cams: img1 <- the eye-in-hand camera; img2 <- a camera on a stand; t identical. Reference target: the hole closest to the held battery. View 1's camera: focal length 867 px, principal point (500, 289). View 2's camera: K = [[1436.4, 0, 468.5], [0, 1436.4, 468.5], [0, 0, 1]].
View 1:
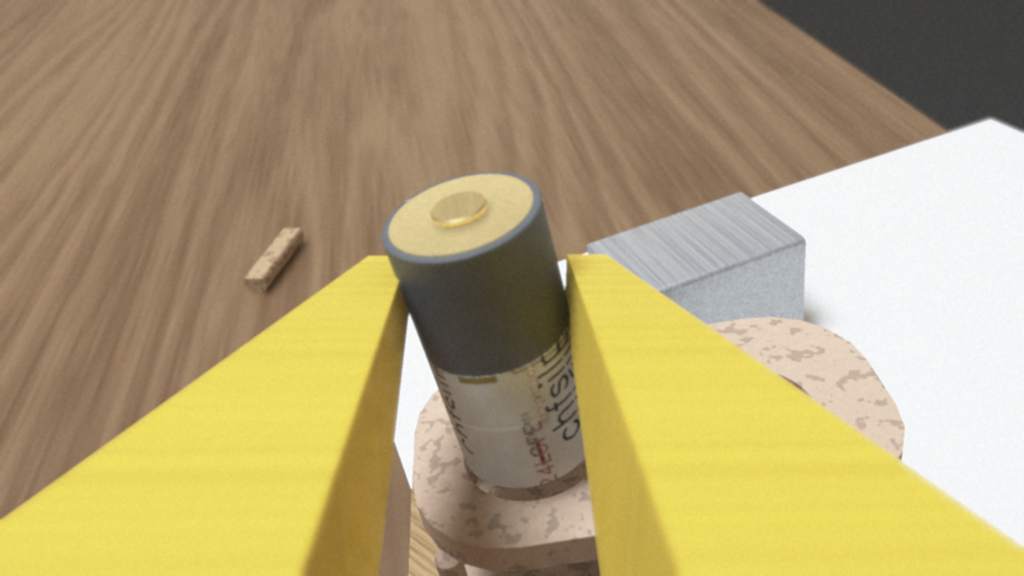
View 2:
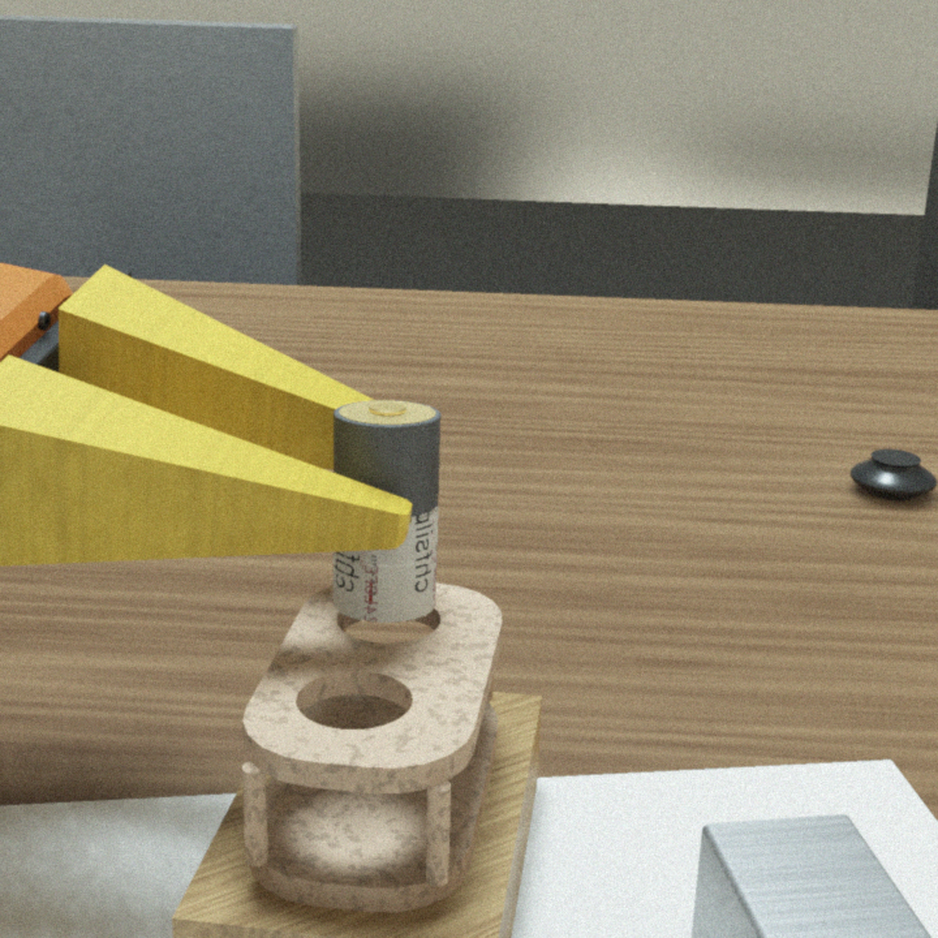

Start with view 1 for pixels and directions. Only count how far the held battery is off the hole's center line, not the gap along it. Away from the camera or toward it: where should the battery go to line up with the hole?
Away from it

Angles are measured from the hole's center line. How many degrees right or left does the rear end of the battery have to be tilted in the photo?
4° right.

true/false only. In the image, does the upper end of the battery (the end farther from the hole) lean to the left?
true

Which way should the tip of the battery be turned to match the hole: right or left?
Left
